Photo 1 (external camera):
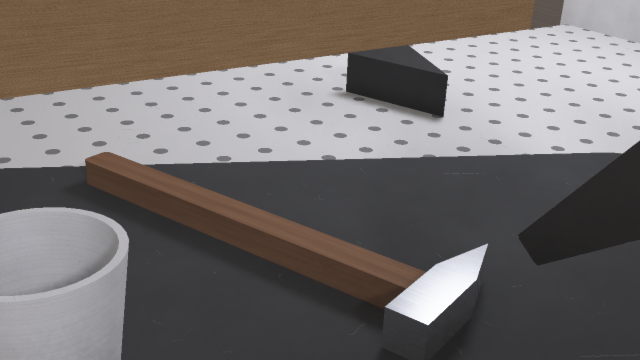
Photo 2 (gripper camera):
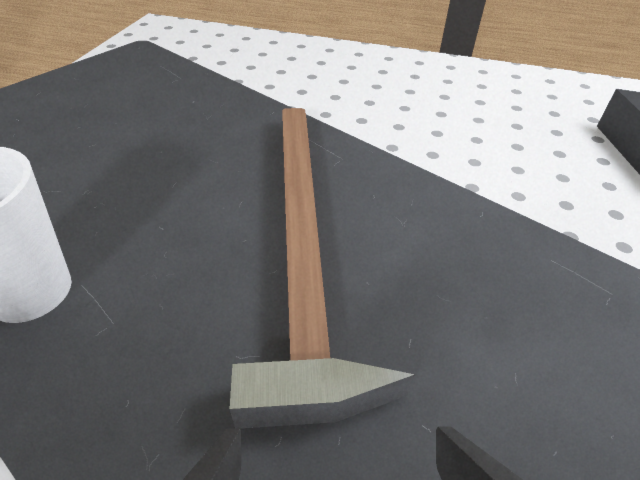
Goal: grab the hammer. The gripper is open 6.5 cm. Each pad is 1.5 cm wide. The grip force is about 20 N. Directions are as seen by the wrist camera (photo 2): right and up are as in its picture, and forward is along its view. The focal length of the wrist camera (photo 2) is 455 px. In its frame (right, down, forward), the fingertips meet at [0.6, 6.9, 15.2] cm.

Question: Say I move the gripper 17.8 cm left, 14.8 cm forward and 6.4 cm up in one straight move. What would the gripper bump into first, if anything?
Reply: The cup
